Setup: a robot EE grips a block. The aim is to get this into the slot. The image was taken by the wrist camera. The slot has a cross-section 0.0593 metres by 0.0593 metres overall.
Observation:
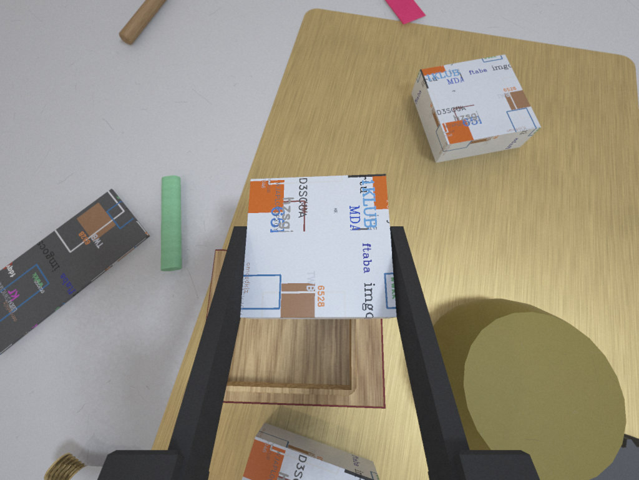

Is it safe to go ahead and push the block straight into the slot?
Not yet. Swing the block's tail end 3 degrees to the right, pivoting on its leading end. Shift the block 15 mm to the left and 29 mm toward the bottom of the picture. Then slide it straight in.
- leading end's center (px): (320, 254)
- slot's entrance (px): (289, 319)
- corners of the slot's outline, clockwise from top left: (235, 258), (350, 260), (351, 390), (221, 385)
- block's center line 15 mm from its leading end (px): (318, 245)
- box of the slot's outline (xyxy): [221, 258, 351, 390]
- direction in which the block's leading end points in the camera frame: [0.08, 0.30, 0.95]
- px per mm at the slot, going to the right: 2.1

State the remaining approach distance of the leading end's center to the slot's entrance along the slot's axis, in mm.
Unclear when looking along the axis: probably 1 to 17 mm. A look from the side would help.
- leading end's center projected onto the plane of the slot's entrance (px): (321, 260)
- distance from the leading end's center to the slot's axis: 33 mm
